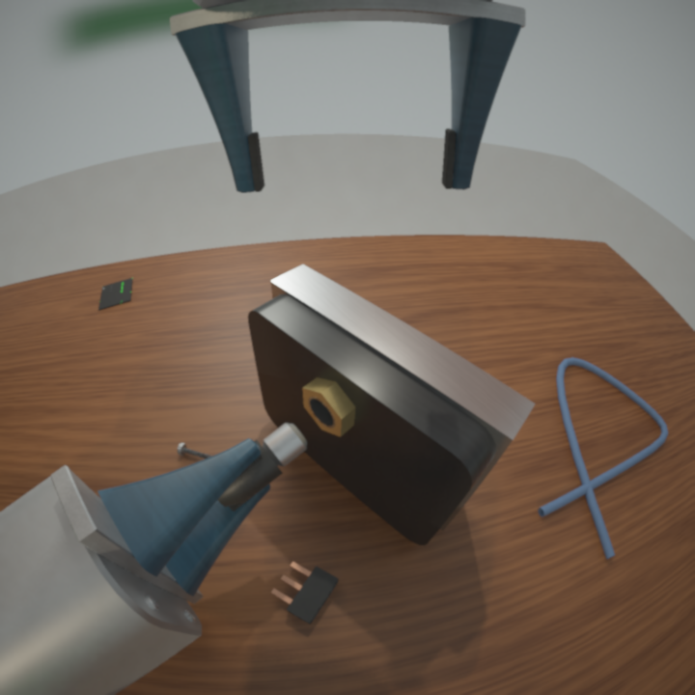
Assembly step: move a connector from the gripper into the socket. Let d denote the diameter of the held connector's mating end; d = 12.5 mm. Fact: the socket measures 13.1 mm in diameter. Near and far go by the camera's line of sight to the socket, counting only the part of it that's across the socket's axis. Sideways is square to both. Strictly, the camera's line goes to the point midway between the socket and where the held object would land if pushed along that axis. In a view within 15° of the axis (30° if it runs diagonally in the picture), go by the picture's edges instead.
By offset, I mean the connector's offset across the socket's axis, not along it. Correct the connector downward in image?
No

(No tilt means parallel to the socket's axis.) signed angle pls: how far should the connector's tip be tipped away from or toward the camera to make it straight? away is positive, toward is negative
+14°

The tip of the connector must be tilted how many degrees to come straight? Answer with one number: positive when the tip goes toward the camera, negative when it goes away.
-14°
